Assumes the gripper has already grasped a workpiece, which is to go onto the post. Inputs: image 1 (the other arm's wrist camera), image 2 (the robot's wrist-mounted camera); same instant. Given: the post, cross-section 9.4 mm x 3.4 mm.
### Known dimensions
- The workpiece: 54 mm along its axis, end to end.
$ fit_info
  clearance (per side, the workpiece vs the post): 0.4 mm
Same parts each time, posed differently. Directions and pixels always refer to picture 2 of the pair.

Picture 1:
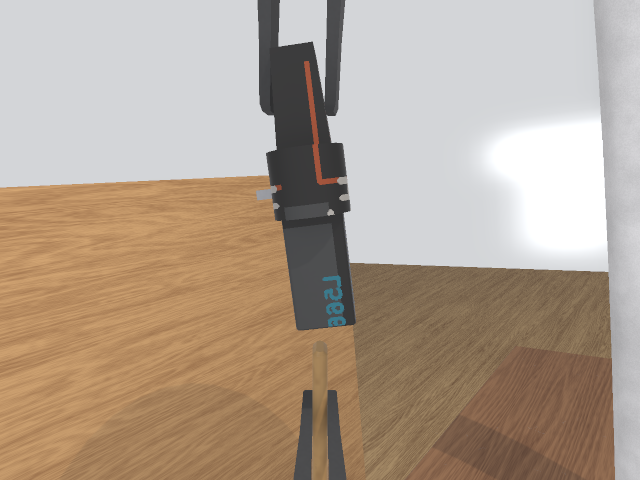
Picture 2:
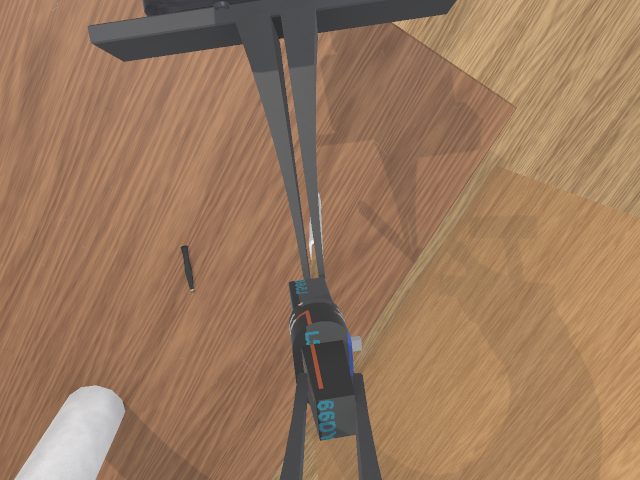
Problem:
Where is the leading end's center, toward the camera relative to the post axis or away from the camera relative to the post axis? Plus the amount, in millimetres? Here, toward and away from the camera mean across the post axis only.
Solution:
toward, 6.5 mm
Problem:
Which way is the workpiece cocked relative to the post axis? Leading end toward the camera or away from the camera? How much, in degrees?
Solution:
away, 2°
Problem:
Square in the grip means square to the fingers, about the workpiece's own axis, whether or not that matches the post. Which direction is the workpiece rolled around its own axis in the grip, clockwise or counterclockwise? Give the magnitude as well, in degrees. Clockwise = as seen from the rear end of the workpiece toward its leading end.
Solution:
counterclockwise, 4°
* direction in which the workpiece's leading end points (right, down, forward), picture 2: [-0.13, -0.32, 0.94]

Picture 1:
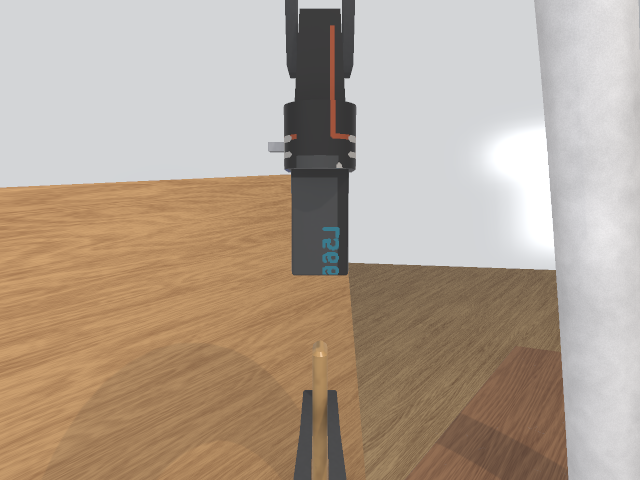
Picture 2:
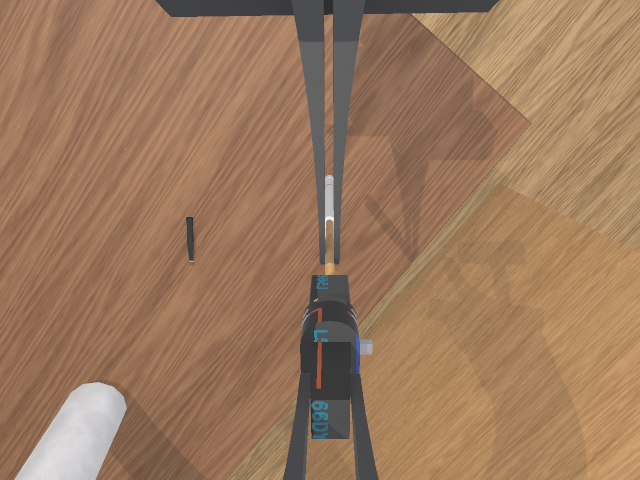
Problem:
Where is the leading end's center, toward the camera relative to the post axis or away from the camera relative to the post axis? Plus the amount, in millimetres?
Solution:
0.0 mm
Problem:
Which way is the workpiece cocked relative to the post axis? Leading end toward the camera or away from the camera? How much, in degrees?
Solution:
0°
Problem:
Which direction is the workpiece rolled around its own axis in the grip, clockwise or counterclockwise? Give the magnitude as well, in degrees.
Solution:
0°
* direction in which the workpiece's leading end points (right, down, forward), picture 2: [0.02, -0.35, 0.94]

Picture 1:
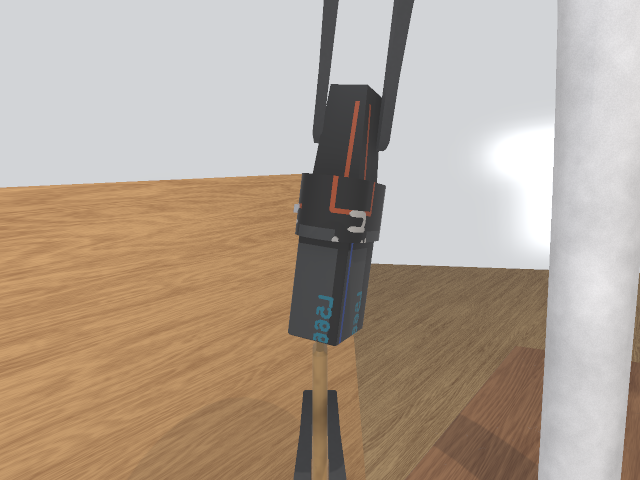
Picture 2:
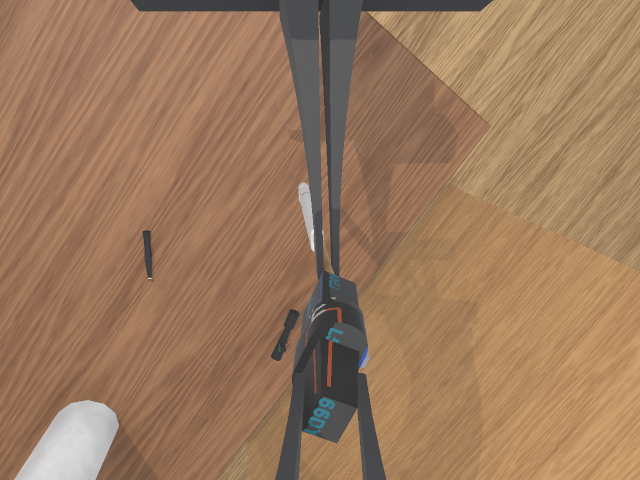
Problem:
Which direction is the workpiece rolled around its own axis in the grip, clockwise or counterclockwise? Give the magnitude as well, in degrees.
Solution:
clockwise, 24°
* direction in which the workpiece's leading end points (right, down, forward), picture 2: [0.02, -0.35, 0.94]
